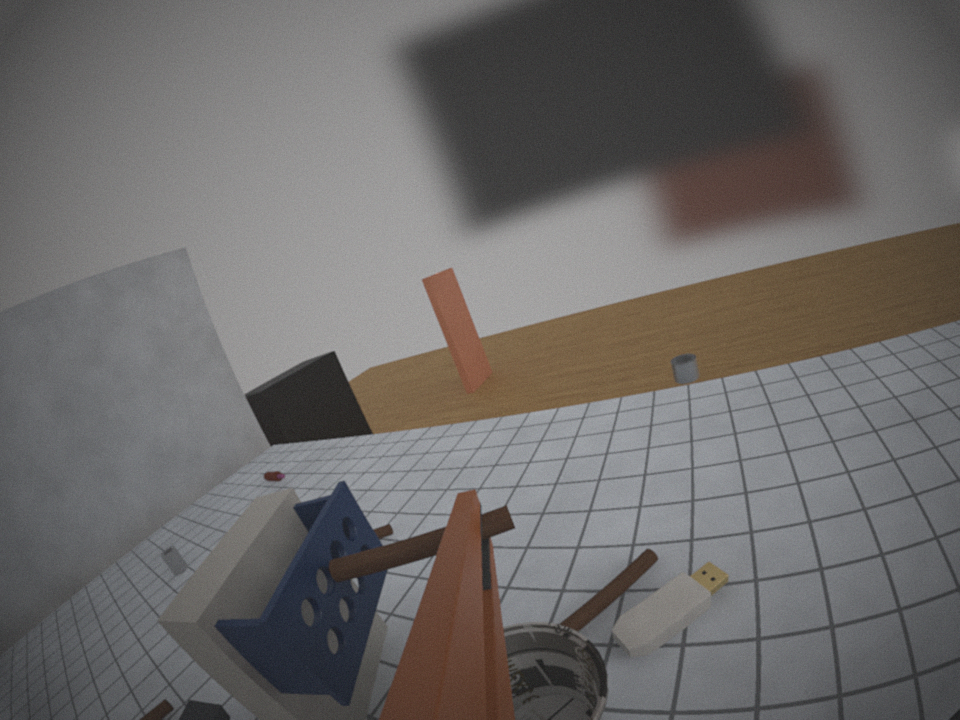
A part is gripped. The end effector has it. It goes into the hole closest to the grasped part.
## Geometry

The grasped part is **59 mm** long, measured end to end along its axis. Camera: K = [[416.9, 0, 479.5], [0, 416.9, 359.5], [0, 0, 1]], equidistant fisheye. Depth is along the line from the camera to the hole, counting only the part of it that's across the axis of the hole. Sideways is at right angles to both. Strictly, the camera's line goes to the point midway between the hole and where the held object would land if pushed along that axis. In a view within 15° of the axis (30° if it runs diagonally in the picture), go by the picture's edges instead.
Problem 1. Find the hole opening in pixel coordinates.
(326, 580)
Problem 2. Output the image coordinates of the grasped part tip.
(335, 571)
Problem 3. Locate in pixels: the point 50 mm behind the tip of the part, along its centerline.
(483, 526)
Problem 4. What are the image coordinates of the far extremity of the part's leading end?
(339, 570)
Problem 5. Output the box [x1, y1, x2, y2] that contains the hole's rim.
[317, 567, 334, 594]
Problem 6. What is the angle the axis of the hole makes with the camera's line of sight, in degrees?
55 degrees
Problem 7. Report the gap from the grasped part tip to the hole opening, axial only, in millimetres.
1.9 mm
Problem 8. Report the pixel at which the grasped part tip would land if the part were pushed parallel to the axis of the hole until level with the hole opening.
(330, 571)
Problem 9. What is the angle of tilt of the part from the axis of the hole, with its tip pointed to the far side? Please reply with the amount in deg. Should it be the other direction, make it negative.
-8
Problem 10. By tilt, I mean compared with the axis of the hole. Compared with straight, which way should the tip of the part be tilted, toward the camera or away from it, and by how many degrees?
Away from the camera, 8°
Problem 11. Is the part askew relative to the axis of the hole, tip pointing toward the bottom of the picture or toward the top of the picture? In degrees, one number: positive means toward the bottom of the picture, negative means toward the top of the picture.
4
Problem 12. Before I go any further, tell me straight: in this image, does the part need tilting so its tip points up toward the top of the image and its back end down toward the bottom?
Yes
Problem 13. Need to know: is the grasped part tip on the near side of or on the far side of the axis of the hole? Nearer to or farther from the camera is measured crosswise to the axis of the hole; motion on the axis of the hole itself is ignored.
far side
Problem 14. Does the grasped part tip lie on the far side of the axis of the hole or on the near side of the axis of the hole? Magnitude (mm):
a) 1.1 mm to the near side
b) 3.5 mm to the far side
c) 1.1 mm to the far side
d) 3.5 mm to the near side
b
